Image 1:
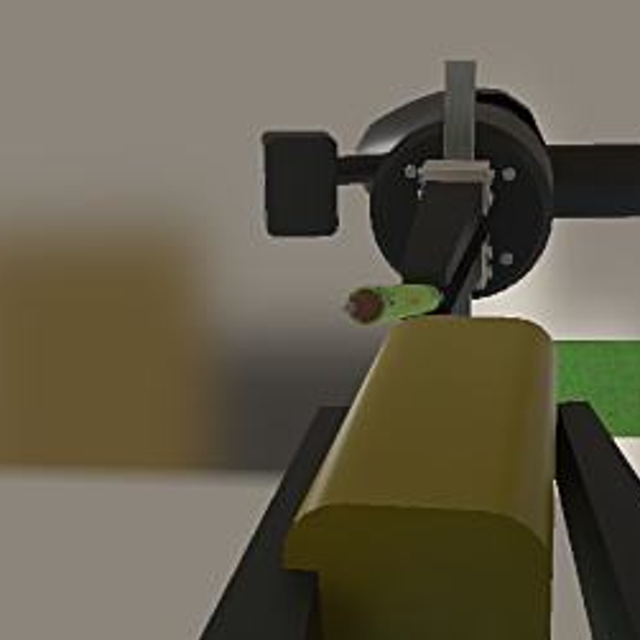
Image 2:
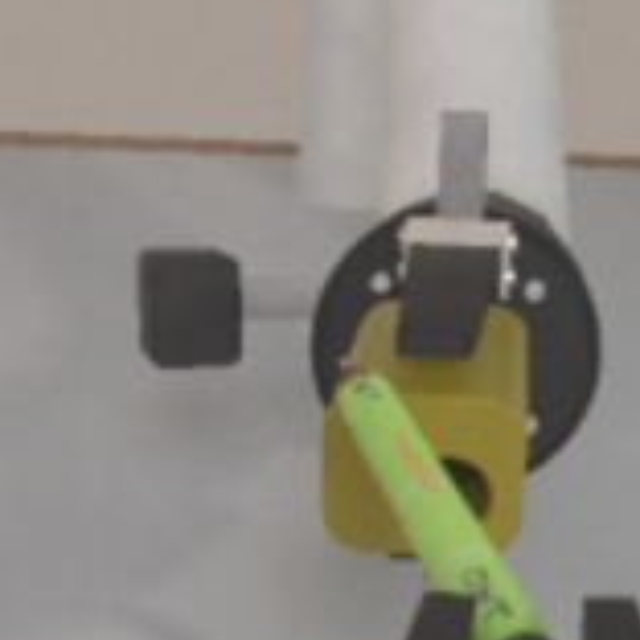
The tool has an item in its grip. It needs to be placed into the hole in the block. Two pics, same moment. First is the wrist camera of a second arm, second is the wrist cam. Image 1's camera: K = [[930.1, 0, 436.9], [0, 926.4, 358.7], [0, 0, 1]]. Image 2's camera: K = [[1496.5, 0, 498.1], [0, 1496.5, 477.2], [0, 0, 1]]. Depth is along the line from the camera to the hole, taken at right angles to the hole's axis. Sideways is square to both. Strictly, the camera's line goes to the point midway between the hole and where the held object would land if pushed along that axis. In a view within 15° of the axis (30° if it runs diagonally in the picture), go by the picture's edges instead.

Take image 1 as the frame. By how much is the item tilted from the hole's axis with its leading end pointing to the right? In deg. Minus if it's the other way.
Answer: -7
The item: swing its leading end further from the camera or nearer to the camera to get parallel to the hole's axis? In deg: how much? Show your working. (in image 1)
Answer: Leading end at [343, 308]
50 mm back along its center line: [394, 301]
If it were straight, that would be at [389, 239]
The difference has a component of 52.8 px further from the camera
At about 3.92 px/mm, that's 52.8 / 3.92 = 13.5 mm
Its tail end leans asin(13.5 / 50) = 16° that way, so its leading end points nearer to the camera
Final answer: further, 16°
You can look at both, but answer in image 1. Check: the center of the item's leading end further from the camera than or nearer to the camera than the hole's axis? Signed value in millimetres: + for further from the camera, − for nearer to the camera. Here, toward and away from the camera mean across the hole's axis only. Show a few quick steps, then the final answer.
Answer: Image 1: leading end at [343, 308], hole at [489, 434]
Image 2: leading end at [342, 360], hole at [449, 497]
Let g be the gap along the axis, d the offset away from image 1's camera, and s the offset to the right in image 1
s ≈ -33.2 mm
In image 1 it looks 18.8 mm out along the axis: 0.46 g - 0.87 d - 0.2 s = 18.8
In image 2 it looks -19.5 mm across the axis (right is positive): 0.9 d + 0.44 s = -19.5
Solving: g = 16.2 mm, d = -5.4 mm
Final answer: -5.4
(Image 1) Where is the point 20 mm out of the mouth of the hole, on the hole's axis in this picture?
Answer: [497, 388]
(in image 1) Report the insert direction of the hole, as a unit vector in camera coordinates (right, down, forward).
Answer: [-0.13, 0.38, -0.92]
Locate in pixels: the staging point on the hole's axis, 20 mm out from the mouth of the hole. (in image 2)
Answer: [443, 544]
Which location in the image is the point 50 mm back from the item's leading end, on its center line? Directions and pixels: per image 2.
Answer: [414, 483]
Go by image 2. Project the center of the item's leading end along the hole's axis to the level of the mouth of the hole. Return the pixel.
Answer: [354, 331]
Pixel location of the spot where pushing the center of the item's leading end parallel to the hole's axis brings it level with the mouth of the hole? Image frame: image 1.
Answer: [322, 339]
